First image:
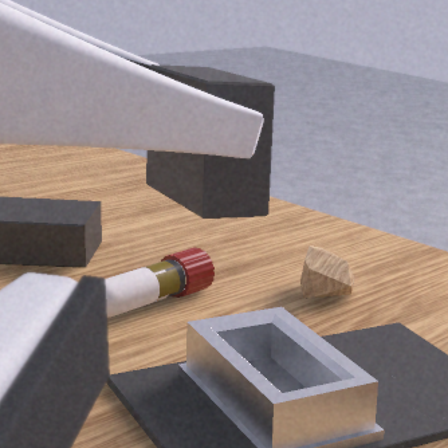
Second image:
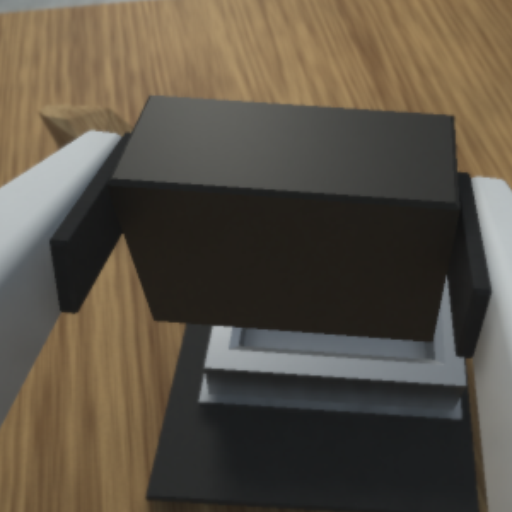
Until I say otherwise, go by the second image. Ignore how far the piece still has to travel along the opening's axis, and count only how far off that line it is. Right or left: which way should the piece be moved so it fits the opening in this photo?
right

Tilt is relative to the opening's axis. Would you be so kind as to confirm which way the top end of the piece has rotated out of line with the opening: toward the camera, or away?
Away

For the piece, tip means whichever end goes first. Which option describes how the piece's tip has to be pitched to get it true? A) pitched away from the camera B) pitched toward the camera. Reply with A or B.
A

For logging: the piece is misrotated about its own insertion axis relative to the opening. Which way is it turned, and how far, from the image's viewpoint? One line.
clockwise 2 degrees

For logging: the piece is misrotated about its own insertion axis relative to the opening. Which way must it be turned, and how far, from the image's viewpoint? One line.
counterclockwise 2 degrees

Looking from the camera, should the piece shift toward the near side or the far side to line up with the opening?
Far side

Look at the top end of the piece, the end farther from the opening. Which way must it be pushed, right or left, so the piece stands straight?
Right
